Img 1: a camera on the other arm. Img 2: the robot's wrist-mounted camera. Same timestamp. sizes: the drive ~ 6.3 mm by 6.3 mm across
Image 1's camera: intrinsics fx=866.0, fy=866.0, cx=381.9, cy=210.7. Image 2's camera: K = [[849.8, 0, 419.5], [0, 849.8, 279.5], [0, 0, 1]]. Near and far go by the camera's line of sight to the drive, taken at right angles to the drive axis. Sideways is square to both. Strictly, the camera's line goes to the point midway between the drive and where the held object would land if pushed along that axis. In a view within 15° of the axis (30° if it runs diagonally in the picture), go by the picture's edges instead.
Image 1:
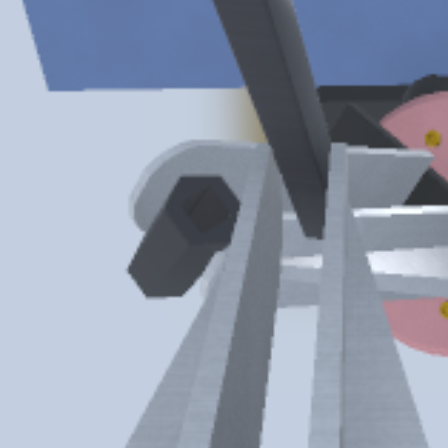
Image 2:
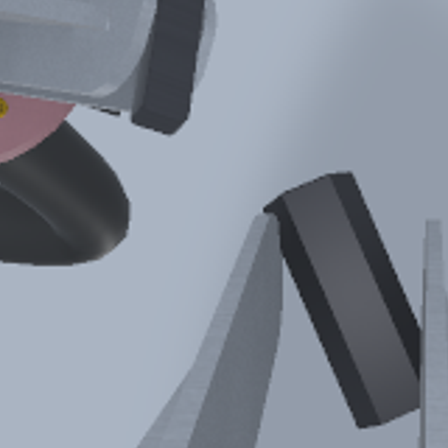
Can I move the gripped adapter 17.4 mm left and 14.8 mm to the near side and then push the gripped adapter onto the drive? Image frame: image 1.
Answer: No. That move goes the wrong way. Swing the gripped adapter's tail end 25° right and 21° to the near side, pivoting on its leading end. Twist it 35° clockwise, as seen from its tail end. Shift the gripped adapter 17.4 mm right and 14.8 mm to the near side. Then slide it straight on.
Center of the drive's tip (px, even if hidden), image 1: [327, 224]
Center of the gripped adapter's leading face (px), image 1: [205, 209]
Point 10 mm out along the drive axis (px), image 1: [336, 251]
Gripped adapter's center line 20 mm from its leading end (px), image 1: [179, 244]
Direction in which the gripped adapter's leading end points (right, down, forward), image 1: [0.42, -0.34, -0.84]
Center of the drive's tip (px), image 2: [158, 123]
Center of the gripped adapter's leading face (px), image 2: [307, 189]
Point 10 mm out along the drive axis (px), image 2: [148, 189]
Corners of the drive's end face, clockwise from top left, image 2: [146, 109], [184, 121], [170, 136], [133, 124]
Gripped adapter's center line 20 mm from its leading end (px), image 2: [360, 311]
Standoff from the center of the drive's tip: 3.4 mm
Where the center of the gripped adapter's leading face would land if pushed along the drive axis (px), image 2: [308, 168]
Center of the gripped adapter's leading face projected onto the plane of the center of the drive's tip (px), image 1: [200, 199]
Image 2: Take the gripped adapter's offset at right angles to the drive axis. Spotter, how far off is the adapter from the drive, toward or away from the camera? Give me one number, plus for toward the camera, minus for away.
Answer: -7.3 mm
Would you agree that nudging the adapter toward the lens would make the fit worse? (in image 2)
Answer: No
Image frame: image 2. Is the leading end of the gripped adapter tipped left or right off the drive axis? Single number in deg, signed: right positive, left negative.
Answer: -29
